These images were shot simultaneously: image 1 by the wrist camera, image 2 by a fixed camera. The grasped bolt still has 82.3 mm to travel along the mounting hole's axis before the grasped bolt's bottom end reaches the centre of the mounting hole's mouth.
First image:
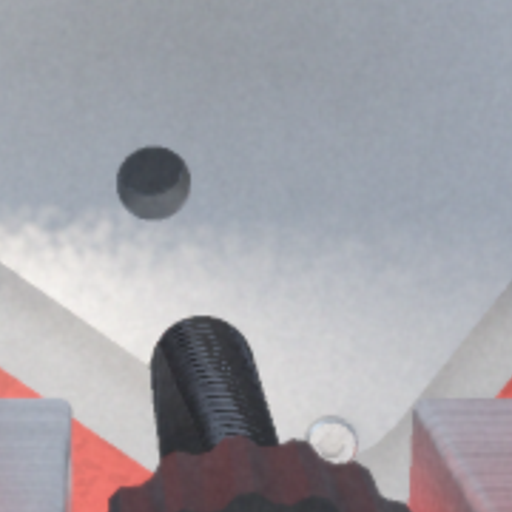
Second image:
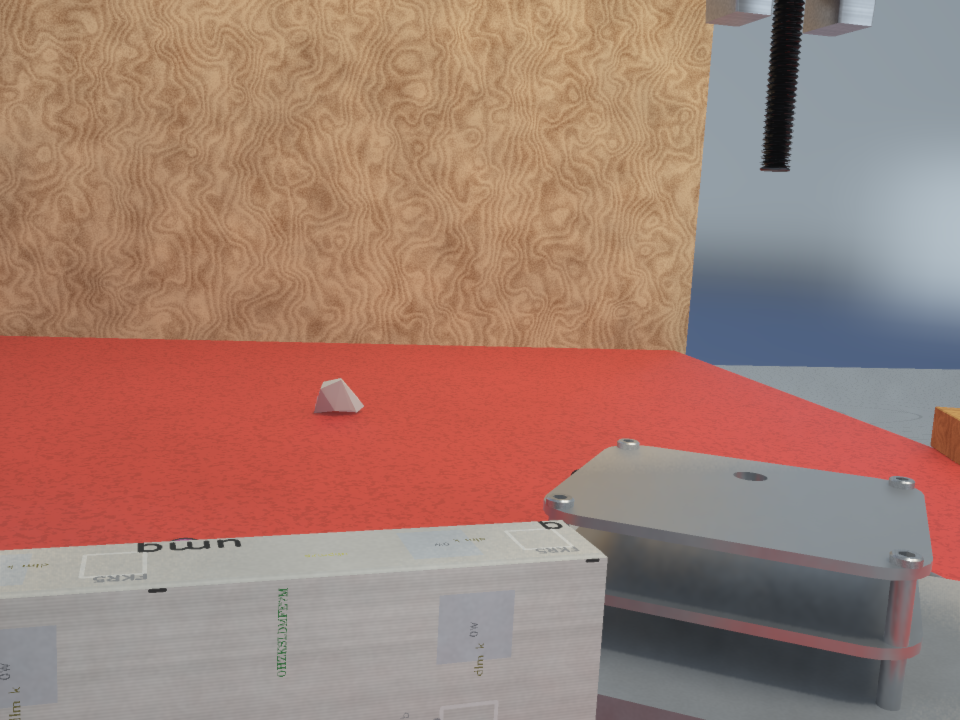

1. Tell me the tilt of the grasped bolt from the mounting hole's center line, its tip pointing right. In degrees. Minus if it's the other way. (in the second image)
1
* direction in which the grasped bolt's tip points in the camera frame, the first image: [0.00, -0.26, 0.96]
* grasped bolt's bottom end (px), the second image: (774, 171)
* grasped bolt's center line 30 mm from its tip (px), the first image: (229, 505)
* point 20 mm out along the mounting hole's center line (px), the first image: (158, 213)
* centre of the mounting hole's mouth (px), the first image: (153, 183)
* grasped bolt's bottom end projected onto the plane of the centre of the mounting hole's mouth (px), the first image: (165, 184)
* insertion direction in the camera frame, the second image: [-0.05, 0.99, 0.15]
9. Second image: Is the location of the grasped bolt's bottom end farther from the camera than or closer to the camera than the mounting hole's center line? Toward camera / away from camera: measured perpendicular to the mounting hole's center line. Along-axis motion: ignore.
closer
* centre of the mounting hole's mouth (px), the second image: (750, 476)
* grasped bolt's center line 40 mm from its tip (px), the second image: (788, 11)
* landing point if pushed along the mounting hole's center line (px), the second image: (745, 476)
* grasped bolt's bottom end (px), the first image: (201, 363)
